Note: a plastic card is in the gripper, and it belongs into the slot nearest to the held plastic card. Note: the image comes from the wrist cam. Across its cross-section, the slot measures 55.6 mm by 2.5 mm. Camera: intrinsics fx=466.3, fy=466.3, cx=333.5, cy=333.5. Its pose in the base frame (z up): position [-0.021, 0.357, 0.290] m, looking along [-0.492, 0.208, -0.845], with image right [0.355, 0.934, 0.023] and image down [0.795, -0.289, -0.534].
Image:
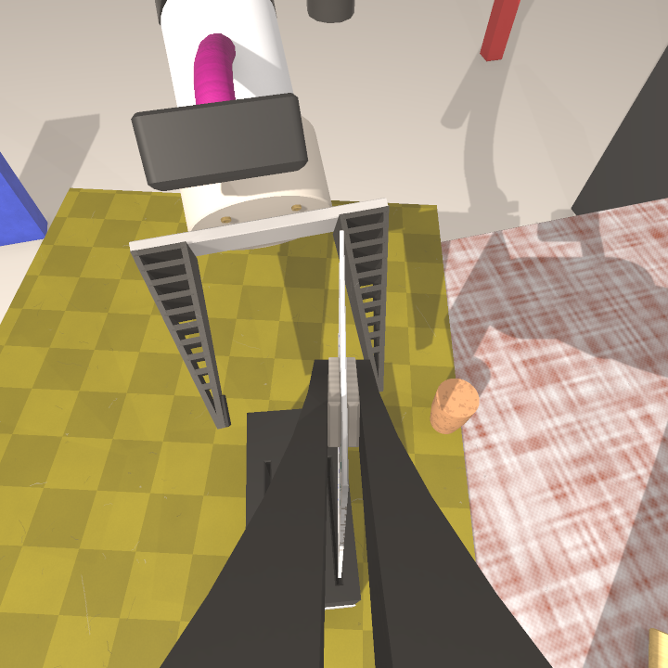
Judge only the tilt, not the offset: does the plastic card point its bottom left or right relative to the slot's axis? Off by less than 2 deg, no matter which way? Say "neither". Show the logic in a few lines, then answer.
Bottom at (339, 486)
50 mm back along its center line: (340, 420)
If it were straight, that would be at (345, 431)
The difference has a component of 4.8 px left
At about 4.17 px/mm, that's 4.8 / 4.17 = 1.2 mm
Its upper end leans asin(1.2 / 50) = 1° that way, so its bottom points right
=> neither

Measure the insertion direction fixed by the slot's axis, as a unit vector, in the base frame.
[0.00, 0.00, -1.00]

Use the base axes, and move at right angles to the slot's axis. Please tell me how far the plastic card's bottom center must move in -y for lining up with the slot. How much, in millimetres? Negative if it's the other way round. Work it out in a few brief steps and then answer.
Move right ≈ -0.2 mm, along [0.36, 0.93, 0.00]
Move down in the image ≈ -4.3 mm, along [0.93, -0.36, 0.00]
y: -0.2 × 0.93 + -4.3 × -0.36 = 1.4 mm
=> -1.4

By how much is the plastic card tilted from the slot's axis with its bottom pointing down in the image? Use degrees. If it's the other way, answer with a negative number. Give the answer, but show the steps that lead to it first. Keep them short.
Bottom at (339, 486)
50 mm back along its center line: (340, 420)
If it were straight, that would be at (345, 431)
The difference has a component of 11.4 px up in the image
At about 3.97 px/mm, that's 11.4 / 3.97 = 2.9 mm
Its upper end leans asin(2.9 / 50) = 3° that way, so its bottom points down in the image
=> +3

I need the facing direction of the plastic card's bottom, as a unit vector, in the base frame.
[0.06, 0.00, -1.00]

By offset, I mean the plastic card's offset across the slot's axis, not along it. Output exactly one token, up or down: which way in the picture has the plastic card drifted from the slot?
down

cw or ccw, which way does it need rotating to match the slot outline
ccw

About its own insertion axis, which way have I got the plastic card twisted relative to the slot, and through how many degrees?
Clockwise, through 5 degrees.
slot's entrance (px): (333, 516)
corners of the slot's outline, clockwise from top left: (326, 457), (331, 456), (342, 583), (336, 584)
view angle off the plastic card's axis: 18 deg
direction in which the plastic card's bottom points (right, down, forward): [0.00, 0.58, 0.81]
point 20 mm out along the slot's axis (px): (334, 506)

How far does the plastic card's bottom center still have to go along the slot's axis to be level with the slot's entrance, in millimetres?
Hard to tell from nearly end-on: probably 53 to 77 mm. A side view would help.
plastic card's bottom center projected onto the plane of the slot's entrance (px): (334, 526)
